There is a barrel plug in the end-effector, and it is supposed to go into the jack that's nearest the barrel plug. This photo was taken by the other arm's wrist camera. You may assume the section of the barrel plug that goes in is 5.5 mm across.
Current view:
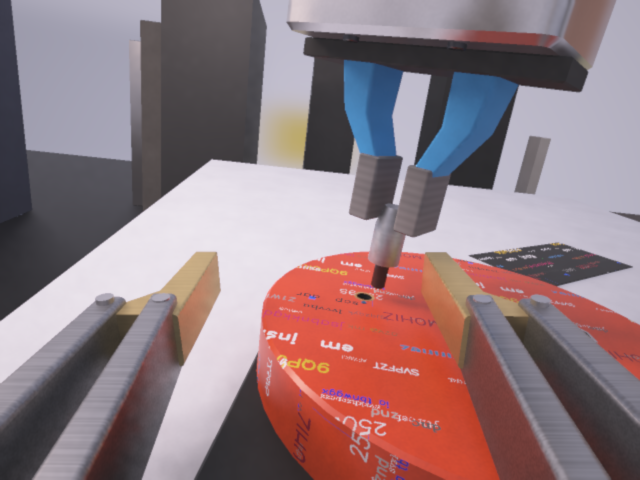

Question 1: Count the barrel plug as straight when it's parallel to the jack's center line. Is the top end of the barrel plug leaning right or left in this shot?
Right.

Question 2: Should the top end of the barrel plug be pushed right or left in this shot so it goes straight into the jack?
Left.

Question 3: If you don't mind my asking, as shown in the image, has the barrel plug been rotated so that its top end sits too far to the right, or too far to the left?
Its top end sits 2.5° too far to the right.

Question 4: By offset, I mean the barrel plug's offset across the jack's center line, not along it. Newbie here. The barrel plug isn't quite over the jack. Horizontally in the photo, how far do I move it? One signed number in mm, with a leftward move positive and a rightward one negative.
+4.3 mm

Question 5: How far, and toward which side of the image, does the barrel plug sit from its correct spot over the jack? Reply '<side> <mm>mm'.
right 4.3mm
